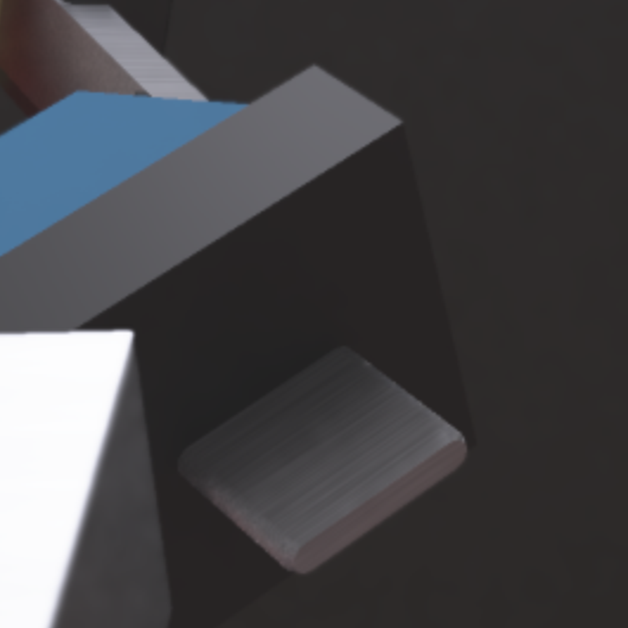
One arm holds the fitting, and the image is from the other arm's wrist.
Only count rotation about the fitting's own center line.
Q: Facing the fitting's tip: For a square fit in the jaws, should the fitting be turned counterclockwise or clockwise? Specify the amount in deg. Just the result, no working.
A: clockwise, 28 degrees
